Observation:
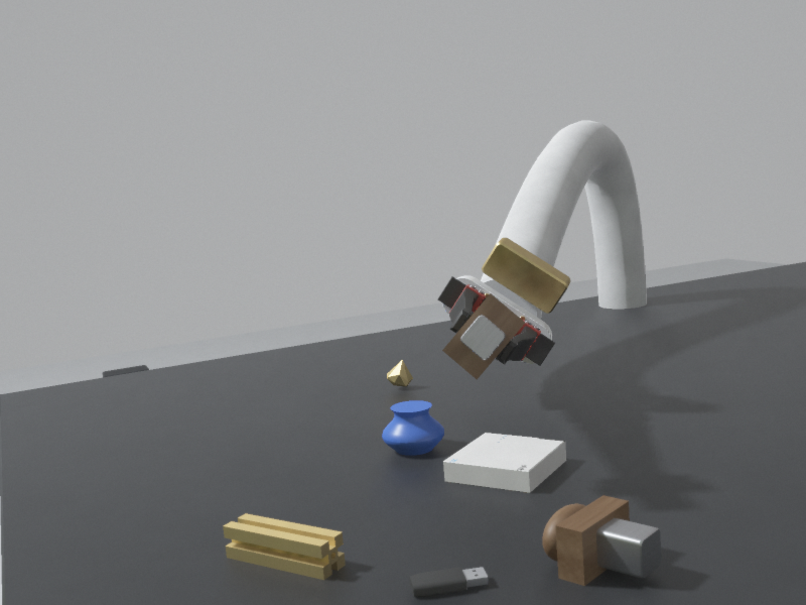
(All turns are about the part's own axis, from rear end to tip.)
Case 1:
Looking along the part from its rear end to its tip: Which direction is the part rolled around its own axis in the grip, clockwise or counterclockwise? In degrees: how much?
Counterclockwise, 7°
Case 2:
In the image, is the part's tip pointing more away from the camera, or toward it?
Toward
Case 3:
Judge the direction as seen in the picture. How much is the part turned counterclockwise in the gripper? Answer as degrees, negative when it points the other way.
-7
